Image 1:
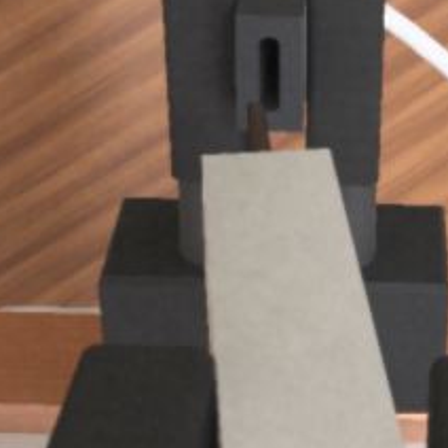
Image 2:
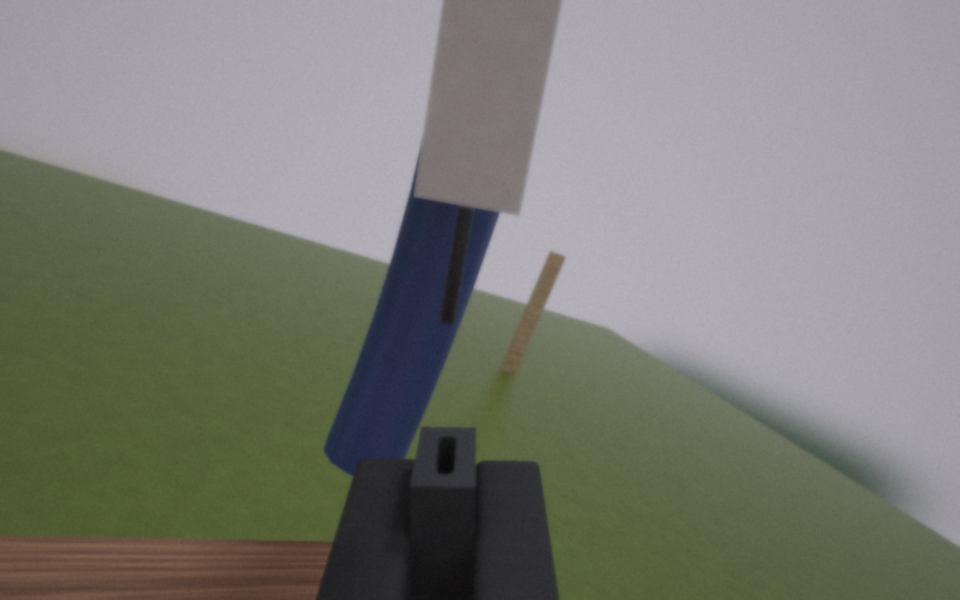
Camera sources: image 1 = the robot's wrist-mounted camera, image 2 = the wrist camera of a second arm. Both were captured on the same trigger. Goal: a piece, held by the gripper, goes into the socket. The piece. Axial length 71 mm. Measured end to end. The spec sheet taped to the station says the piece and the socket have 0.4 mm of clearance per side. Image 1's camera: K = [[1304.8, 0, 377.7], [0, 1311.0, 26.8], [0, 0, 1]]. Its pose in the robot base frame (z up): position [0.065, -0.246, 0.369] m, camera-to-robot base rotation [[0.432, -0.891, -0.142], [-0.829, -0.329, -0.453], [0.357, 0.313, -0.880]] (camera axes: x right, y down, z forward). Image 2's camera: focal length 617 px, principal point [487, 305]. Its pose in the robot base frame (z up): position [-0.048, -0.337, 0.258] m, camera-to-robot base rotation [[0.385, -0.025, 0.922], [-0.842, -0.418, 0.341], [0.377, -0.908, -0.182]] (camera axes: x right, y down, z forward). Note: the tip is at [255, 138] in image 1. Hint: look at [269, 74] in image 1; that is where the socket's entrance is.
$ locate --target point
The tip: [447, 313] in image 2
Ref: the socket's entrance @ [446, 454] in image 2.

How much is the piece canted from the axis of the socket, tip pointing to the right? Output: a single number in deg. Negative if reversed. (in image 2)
-9
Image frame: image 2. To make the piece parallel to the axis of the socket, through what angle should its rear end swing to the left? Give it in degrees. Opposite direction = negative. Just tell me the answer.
+9
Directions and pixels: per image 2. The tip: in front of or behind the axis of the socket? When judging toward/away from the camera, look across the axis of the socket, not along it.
behind
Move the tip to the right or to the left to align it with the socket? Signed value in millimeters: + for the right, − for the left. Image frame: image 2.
-0.1
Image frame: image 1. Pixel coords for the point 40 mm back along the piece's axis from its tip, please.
[289, 366]
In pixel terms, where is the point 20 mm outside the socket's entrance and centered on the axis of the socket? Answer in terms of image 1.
[255, 153]
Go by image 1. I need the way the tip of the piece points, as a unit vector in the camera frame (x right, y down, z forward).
[-0.16, -0.40, 0.90]
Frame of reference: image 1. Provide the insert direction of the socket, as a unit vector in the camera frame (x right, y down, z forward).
[0.00, -0.40, 0.91]
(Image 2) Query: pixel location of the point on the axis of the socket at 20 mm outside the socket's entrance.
[447, 319]
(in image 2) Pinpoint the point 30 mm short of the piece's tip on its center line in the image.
[488, 81]
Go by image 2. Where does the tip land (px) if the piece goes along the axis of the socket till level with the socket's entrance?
[446, 447]
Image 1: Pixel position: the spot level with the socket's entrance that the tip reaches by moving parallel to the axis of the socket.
[269, 60]
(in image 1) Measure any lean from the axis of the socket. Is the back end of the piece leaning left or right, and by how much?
Right, 9°
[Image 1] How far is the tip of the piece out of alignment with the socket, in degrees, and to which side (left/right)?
9 degrees, left
